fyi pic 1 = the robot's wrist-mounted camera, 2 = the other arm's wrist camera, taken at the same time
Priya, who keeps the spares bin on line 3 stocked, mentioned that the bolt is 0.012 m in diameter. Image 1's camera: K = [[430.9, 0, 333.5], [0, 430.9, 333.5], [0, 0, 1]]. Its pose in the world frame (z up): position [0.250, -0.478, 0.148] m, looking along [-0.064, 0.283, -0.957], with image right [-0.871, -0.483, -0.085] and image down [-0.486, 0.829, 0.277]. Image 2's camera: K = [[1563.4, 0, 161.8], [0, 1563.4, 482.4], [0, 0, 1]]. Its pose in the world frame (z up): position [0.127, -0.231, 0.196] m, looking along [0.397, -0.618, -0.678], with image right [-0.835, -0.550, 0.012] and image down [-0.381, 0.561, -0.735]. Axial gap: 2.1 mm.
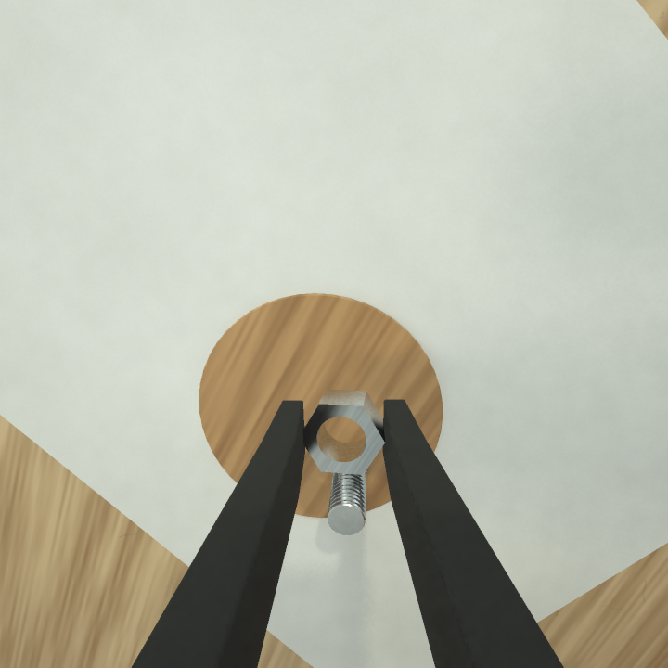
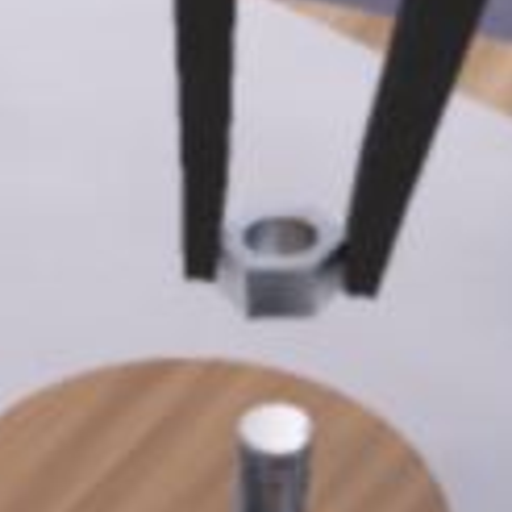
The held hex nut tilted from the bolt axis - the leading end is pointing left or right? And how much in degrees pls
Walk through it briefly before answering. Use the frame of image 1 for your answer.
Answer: Leading end at (346, 422)
10 mm back along its center line: (341, 439)
If it were straight, that would be at (344, 440)
The difference has a component of 3.0 px left
At about 3.91 px/mm, that's 3.0 / 3.91 = 0.8 mm
Its tail end leans asin(0.8 / 10) = 5° that way, so its leading end points right
=> 5 degrees right
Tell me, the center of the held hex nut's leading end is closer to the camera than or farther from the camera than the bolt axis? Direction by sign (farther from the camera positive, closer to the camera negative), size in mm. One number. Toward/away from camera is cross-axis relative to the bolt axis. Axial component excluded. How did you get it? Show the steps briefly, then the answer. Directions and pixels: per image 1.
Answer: Image 1: leading end at (346, 422), bolt at (346, 520)
Image 2: leading end at (281, 287), bolt at (276, 427)
Let g be the gap along the axis, d the offset away from image 1's camera, and s the offset to the right in image 1
s ≈ -2.7 mm
In image 1 it looks -25.0 mm out along the axis: 0.64 g + 0.77 d + 0.01 s = -25.0
In image 2 it looks 23.8 mm out along the axis: 0.76 g - 0.65 d - 0.03 s = 23.8
Solving: g = 2.0 mm, d = -34.1 mm
=> -34.1
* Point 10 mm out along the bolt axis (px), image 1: (344, 545)
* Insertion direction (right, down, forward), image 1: [0.08, -0.28, 0.96]
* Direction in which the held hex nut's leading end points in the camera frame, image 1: [0.16, -0.25, 0.96]
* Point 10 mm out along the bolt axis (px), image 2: (280, 377)
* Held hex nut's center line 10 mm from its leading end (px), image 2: (280, 236)
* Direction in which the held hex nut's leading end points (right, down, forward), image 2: [0.06, 0.76, 0.65]
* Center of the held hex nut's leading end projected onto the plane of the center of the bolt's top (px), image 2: (280, 297)
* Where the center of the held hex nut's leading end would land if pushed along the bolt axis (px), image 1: (346, 418)
